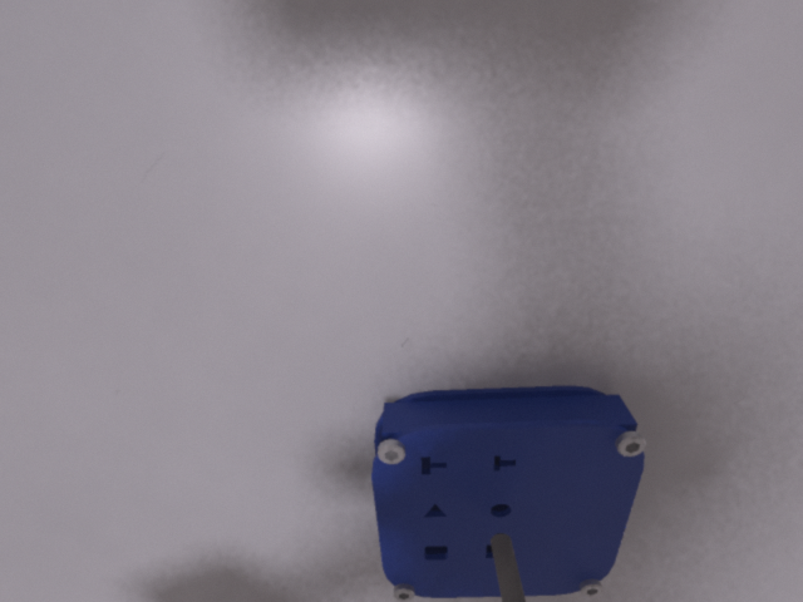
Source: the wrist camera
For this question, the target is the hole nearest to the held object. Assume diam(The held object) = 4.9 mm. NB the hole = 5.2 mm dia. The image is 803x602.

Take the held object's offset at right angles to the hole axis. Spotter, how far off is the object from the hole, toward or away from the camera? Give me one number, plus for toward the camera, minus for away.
-2.5 mm
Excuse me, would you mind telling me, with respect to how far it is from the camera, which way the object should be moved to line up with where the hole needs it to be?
Nearer the camera
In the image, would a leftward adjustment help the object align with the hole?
No
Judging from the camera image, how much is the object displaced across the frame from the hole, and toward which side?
1.4 mm toward the left
